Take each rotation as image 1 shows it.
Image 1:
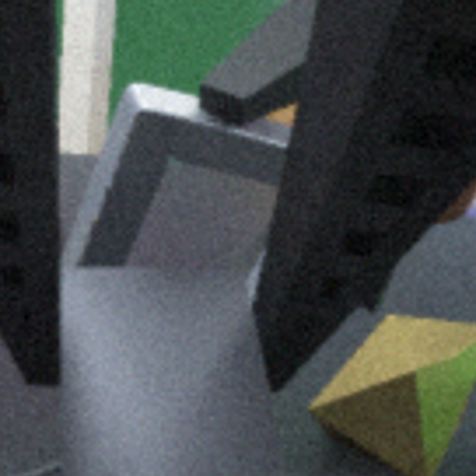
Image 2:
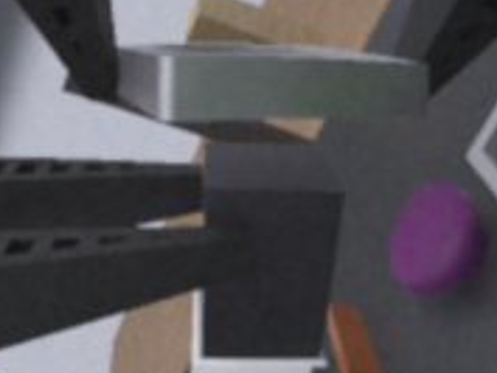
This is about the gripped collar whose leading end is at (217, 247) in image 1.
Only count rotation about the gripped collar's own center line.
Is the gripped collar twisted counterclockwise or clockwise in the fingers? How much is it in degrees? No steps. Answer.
clockwise, 16.5°
